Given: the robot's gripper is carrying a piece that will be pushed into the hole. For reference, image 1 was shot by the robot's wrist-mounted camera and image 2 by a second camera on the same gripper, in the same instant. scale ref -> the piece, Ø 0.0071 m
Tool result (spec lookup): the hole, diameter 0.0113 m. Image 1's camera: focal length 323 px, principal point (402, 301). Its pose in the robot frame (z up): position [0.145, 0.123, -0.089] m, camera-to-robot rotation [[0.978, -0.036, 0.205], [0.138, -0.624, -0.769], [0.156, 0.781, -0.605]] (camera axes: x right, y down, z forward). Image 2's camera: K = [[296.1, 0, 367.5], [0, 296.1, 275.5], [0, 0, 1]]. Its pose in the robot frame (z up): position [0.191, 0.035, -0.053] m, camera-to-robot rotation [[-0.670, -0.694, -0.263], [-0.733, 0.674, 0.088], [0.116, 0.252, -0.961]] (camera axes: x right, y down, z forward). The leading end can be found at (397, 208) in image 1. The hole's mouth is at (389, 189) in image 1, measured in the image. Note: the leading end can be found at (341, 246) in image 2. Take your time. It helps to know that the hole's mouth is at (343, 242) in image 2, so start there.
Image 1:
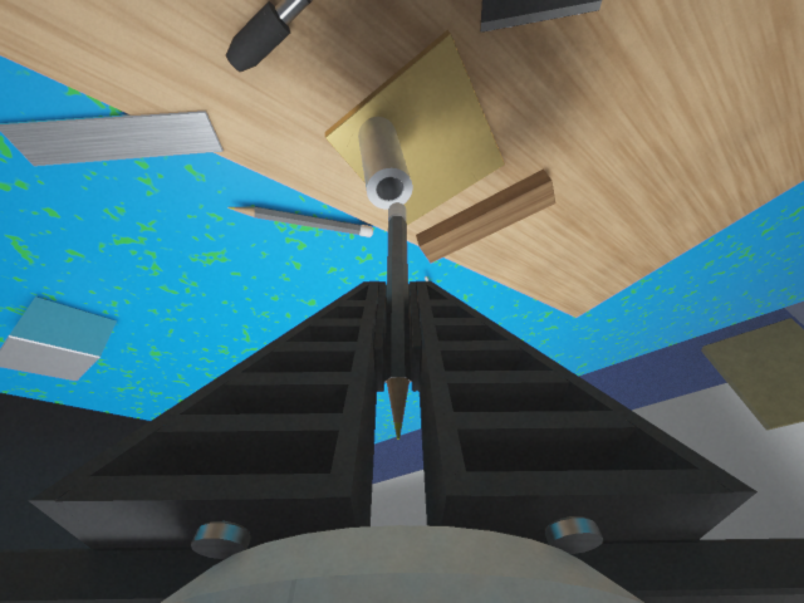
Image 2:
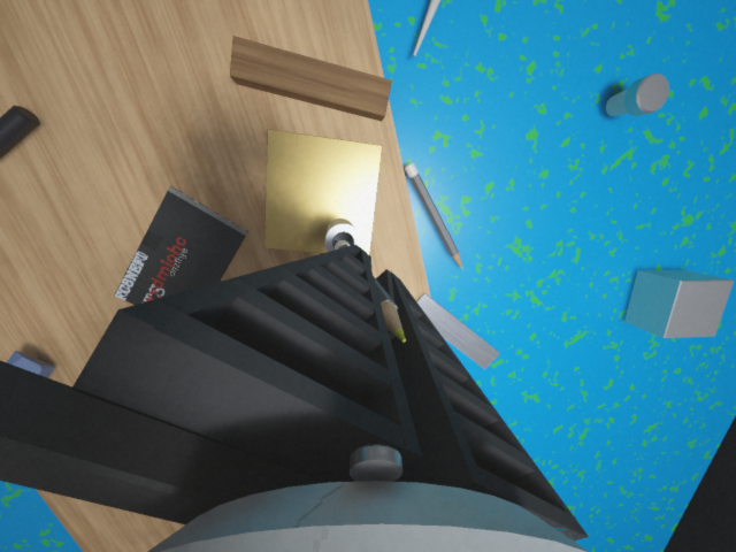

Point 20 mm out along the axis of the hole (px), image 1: (396, 219)
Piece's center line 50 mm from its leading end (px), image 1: (397, 311)
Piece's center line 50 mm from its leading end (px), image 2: (365, 282)
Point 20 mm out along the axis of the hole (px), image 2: (345, 248)
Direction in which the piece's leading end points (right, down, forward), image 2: [-0.24, -0.32, 0.92]
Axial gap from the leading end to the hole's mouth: 14.4 mm
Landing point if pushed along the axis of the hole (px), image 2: (341, 242)
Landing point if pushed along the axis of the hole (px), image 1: (392, 187)
